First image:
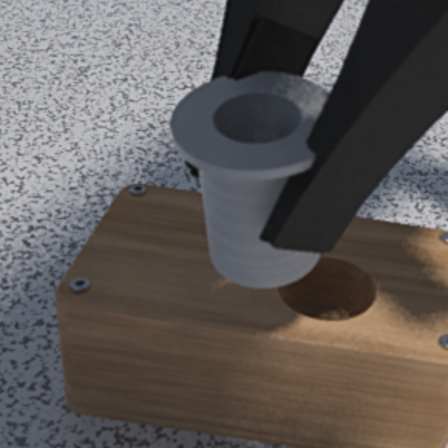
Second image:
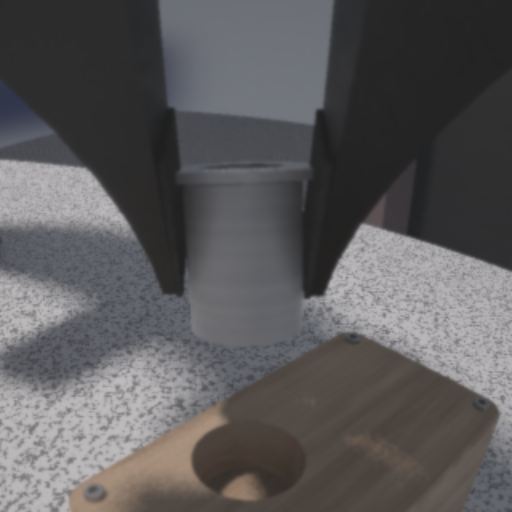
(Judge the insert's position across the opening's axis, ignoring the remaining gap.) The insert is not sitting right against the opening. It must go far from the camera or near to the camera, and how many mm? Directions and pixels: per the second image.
Near to the camera, by 19.4 mm.
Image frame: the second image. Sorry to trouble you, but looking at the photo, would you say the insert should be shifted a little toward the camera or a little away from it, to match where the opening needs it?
toward
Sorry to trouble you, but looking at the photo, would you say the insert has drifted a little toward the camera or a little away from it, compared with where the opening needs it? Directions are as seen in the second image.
away
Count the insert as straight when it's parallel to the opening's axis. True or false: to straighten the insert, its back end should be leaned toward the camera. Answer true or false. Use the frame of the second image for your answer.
true
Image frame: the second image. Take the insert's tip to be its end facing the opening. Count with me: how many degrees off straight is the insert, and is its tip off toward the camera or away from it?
9 degrees, toward the camera.
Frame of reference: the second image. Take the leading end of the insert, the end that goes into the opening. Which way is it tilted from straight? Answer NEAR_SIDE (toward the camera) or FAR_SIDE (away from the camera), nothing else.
NEAR_SIDE
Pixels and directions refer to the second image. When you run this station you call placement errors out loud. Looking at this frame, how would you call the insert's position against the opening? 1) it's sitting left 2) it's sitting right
1
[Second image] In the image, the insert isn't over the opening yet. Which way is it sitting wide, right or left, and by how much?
Left, 0.9 mm
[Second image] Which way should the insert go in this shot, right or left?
It should go right.
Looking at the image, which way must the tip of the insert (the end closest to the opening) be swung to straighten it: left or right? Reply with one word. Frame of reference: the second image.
left
